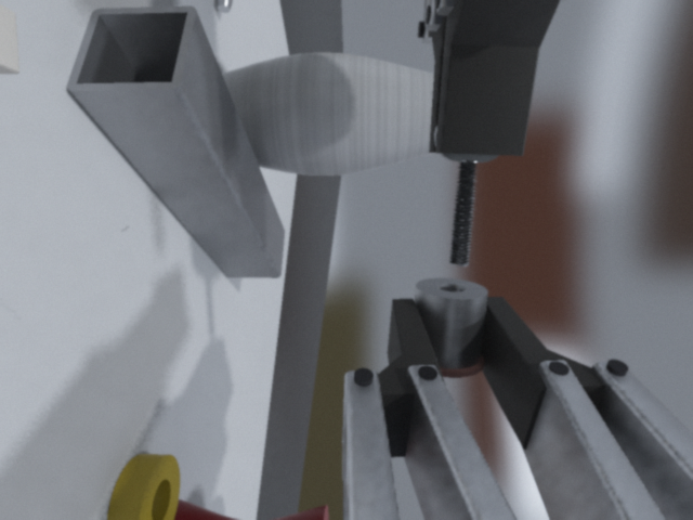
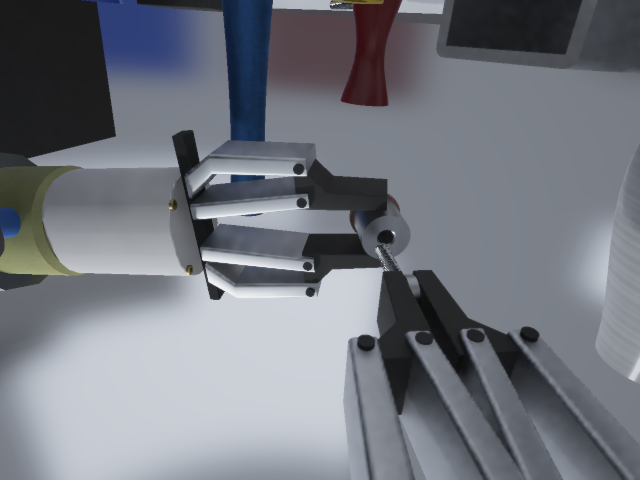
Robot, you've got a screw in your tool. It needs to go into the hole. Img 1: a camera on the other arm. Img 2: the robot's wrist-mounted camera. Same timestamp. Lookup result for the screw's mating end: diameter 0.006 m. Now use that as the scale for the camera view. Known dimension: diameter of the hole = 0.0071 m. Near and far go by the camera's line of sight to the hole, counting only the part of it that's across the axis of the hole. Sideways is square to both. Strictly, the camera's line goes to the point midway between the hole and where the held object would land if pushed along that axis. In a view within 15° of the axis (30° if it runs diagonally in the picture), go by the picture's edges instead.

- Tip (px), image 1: [458, 264]
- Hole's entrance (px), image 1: [451, 287]
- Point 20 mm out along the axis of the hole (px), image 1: [457, 223]
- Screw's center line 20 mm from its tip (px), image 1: [465, 195]
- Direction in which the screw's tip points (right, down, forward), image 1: [-0.03, 0.97, 0.23]
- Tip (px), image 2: [381, 249]
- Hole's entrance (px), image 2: [386, 238]
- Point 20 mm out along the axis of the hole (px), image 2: [398, 262]
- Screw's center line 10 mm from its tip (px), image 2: [387, 261]
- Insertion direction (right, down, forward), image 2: [-0.11, -0.48, 0.87]
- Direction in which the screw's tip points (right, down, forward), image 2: [-0.12, -0.48, 0.87]
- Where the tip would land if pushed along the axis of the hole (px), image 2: [377, 239]
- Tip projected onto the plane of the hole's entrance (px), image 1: [456, 291]
